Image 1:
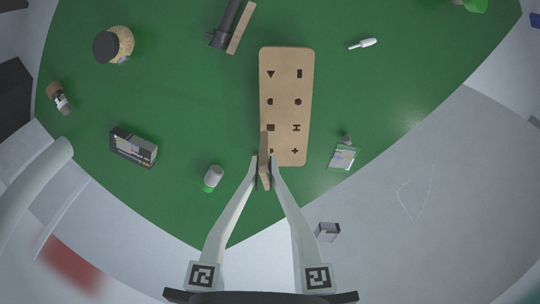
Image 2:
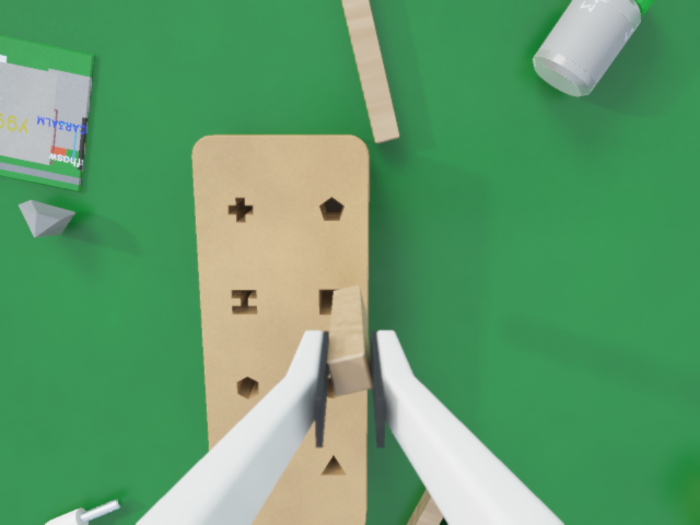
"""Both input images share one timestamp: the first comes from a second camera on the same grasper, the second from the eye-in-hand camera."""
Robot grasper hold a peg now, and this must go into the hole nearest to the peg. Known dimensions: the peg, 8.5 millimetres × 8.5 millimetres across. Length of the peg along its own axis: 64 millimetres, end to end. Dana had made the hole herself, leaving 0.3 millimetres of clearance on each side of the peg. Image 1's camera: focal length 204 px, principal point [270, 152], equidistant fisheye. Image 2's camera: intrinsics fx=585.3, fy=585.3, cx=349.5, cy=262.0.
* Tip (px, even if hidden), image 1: [265, 133]
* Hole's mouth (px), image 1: [270, 127]
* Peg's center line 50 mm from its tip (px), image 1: [264, 160]
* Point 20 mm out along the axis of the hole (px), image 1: [270, 135]
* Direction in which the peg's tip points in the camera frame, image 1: [0.00, -0.56, 0.83]
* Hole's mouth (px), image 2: [332, 302]
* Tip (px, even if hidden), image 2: [349, 299]
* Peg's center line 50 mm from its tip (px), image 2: [349, 353]
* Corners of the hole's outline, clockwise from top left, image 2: [318, 289], [345, 289], [345, 314], [319, 314]
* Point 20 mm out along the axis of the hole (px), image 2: [330, 320]
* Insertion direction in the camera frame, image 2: [0.00, -0.22, 0.98]
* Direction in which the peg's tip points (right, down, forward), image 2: [0.00, -0.20, 0.98]
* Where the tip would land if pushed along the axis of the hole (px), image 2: [349, 292]
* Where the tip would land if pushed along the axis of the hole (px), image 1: [265, 130]
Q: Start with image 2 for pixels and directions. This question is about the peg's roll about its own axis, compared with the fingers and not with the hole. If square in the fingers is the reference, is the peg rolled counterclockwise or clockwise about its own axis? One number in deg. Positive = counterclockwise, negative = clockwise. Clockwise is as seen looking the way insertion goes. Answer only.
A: 14
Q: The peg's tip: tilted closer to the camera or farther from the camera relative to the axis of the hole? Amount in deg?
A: Farther, 1 degree
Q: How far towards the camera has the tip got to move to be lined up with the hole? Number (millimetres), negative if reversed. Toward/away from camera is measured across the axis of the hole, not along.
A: -3.7
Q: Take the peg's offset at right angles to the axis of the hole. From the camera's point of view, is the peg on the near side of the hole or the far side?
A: The near side.
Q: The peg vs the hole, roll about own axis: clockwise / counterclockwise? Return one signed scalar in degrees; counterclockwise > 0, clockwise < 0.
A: 14
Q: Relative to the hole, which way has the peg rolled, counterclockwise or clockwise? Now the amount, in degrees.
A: Counterclockwise, 14 degrees
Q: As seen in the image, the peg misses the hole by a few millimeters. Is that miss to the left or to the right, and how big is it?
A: To the right, 5.7 mm
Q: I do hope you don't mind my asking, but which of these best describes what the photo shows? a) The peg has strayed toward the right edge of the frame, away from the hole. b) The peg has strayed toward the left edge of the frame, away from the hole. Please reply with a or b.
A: a
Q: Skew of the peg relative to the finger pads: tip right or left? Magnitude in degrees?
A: 0 degrees
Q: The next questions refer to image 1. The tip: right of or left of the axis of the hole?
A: Left
